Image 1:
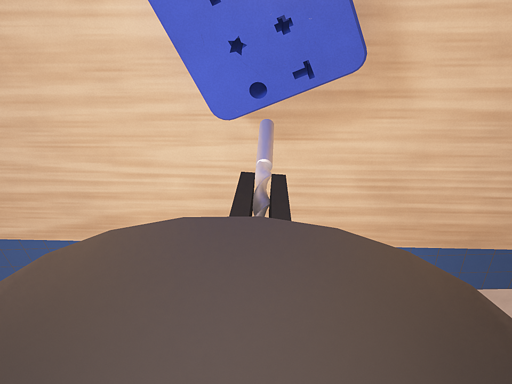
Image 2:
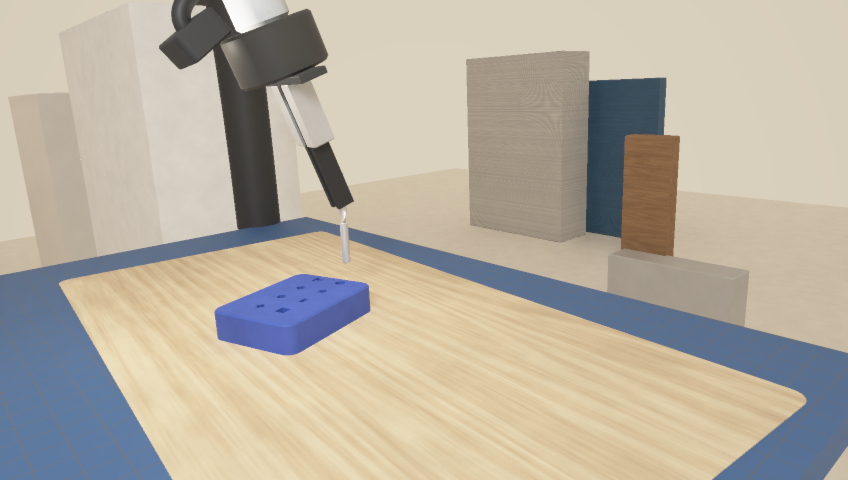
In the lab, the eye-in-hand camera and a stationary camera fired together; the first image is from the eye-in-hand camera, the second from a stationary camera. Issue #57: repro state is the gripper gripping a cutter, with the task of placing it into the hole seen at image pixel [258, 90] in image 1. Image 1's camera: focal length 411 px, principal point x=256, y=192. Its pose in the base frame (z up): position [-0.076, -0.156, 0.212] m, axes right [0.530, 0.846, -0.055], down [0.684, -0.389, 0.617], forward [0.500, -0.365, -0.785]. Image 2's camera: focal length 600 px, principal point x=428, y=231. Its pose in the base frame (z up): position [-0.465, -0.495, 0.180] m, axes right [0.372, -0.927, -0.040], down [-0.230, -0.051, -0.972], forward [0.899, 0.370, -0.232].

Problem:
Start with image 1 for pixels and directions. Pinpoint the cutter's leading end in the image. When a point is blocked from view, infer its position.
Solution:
x=266, y=124

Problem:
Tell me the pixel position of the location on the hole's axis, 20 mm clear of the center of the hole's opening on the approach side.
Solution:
x=256, y=107

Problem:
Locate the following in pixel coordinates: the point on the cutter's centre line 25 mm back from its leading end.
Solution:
x=265, y=150

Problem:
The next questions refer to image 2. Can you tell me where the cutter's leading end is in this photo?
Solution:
x=346, y=262

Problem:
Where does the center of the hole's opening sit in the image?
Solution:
x=339, y=282

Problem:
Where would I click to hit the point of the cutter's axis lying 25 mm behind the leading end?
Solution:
x=344, y=236

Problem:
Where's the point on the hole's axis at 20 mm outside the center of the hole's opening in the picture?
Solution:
x=338, y=262

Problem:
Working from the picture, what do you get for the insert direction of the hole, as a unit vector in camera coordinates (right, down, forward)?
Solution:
[0.04, 0.97, 0.23]

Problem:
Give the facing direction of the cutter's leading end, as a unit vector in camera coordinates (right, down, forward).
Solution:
[0.04, 0.97, 0.23]

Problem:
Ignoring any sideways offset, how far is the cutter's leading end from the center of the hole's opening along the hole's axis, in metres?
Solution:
0.0165 m

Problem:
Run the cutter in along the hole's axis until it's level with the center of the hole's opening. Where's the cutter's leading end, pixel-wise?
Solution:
x=347, y=279

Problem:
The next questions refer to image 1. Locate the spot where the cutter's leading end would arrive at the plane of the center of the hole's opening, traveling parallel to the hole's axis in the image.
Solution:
x=268, y=110

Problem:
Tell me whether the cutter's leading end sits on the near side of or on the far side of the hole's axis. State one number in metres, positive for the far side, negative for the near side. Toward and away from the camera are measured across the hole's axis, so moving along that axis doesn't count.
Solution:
0.0109

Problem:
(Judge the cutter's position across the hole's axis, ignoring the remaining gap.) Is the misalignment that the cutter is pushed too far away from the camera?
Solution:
Yes

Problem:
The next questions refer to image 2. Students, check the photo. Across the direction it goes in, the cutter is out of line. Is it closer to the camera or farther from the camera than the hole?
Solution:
Farther

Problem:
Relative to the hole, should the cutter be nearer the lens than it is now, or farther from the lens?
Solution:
Nearer
